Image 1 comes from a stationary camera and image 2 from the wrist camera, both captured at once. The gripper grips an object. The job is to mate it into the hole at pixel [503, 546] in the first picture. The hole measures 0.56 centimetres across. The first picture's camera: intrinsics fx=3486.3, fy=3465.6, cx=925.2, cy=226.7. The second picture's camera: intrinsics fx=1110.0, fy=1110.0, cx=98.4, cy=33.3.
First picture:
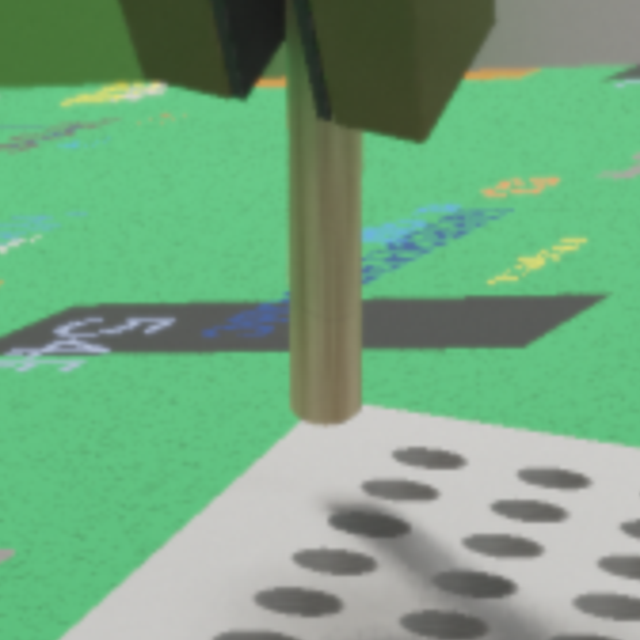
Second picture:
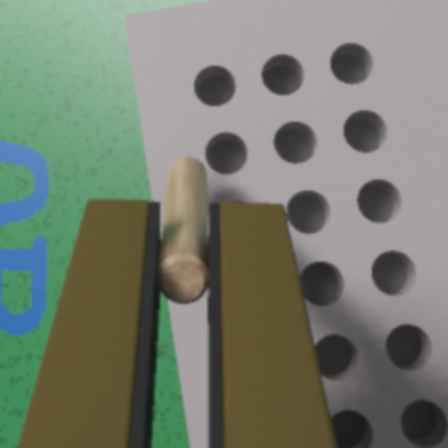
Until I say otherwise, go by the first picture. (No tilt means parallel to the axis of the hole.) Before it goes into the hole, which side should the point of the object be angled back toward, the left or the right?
It should be angled back toward the left.

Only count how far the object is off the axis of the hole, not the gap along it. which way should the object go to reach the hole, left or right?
right

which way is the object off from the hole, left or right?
left

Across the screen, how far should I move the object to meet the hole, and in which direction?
12.6 mm to the right

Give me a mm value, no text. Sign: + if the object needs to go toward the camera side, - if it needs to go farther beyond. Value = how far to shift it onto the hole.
9.1

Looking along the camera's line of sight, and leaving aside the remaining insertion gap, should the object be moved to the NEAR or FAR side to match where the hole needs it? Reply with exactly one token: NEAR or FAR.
NEAR

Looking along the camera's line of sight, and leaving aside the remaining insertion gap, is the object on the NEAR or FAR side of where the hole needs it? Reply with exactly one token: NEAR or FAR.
FAR

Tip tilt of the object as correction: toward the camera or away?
As correction, the tip should be tilted 19° toward the camera.

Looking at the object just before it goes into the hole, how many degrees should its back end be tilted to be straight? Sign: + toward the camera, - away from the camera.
-19°
